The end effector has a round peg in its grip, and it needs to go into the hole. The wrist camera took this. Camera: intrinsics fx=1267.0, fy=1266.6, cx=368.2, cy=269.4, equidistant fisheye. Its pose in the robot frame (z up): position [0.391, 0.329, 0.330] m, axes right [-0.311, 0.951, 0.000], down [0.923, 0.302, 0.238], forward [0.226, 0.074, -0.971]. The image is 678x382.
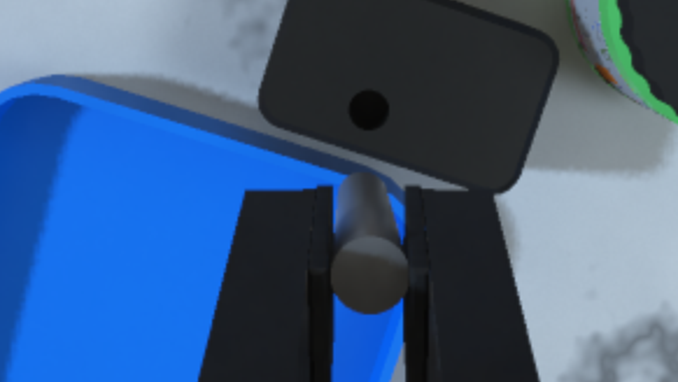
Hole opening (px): [369, 110]
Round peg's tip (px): [362, 197]
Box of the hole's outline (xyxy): [348, 89, 389, 130]
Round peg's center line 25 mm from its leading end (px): [364, 215]
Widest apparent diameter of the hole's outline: 41 px
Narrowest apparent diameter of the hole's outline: 40 px
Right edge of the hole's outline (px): [389, 110]
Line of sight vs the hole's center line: 7 degrees
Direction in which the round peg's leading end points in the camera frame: [-0.02, -0.17, 0.99]
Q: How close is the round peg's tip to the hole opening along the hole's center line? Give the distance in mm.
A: Hard to tell when looking along the axis: probably 46 to 74 mm. A look from the side would help.
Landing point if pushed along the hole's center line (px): [363, 147]
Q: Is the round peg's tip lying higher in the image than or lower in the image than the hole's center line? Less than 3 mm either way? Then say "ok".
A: Lower
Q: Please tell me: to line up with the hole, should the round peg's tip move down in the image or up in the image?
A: Up
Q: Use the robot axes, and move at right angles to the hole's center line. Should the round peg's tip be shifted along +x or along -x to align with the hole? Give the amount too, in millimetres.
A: 7.8 mm -x
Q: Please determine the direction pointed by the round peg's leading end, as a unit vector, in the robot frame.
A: [0.08, 0.01, -1.00]
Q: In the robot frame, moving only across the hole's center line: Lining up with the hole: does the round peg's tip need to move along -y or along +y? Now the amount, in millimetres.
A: 1.4 mm -y
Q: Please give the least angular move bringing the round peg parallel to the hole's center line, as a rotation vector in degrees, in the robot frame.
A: [0, 4, 0]
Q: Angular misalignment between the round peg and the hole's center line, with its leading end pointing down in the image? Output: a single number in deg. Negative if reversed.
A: +4
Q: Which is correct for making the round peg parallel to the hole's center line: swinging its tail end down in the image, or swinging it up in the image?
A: Down
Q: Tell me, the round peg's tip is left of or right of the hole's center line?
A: Left
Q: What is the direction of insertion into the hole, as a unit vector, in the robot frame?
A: [0.00, 0.00, -1.00]
